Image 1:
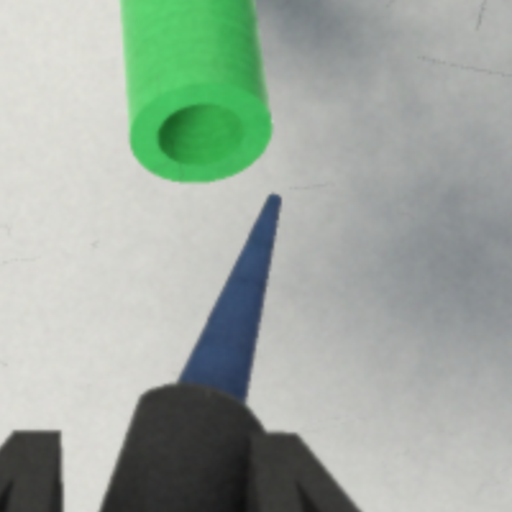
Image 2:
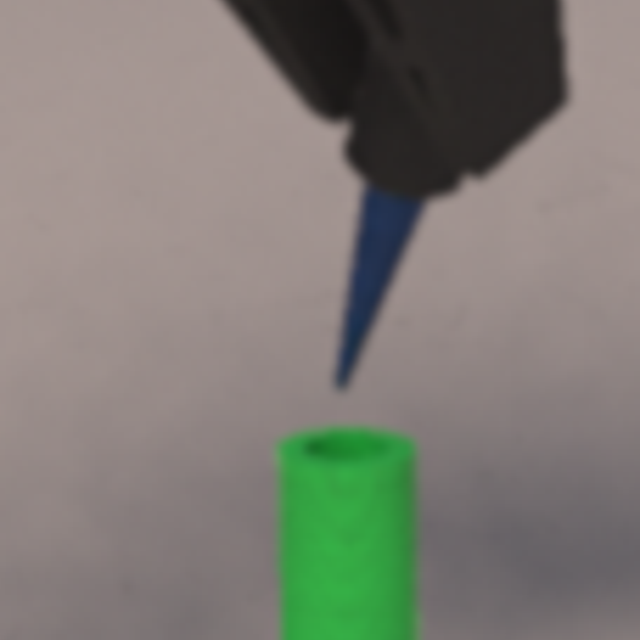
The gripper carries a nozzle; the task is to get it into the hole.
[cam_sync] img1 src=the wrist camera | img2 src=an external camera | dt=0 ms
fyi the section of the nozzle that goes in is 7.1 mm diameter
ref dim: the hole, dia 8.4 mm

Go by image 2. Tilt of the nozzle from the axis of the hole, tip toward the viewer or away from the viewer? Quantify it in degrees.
15° away
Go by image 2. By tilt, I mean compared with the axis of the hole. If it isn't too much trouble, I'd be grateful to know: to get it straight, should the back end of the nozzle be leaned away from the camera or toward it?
Away
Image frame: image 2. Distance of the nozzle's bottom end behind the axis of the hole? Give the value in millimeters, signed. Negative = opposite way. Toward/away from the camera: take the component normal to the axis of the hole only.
+9.1
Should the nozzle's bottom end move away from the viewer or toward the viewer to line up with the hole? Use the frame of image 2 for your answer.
Toward
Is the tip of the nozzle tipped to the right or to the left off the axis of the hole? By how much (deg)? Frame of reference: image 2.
14° left
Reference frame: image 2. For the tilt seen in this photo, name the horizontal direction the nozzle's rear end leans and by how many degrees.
Right, 14°
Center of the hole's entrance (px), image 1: (200, 135)
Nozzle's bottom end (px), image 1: (274, 198)
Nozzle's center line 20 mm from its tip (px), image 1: (220, 365)
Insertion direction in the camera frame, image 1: [-0.06, -0.88, 0.47]
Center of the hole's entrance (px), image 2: (346, 447)
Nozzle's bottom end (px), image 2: (339, 387)
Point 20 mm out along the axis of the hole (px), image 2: (342, 252)
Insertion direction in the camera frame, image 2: [-0.05, 0.93, 0.36]
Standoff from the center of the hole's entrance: 3.4 mm
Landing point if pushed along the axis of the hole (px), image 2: (340, 420)
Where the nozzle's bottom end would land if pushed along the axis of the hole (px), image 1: (271, 171)
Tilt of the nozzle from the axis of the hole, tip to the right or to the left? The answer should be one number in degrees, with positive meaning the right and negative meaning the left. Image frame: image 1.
+20
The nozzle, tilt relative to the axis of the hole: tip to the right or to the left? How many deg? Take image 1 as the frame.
20° right
